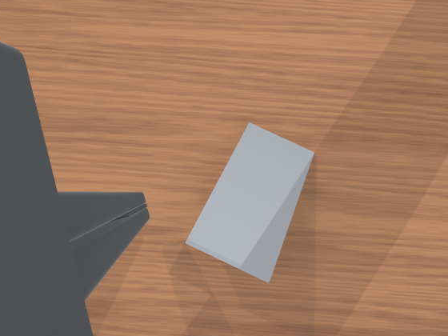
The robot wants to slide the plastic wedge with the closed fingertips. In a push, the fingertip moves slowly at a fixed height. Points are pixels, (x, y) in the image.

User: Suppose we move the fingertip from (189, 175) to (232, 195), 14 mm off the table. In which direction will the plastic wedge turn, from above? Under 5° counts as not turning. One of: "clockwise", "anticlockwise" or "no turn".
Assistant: no turn
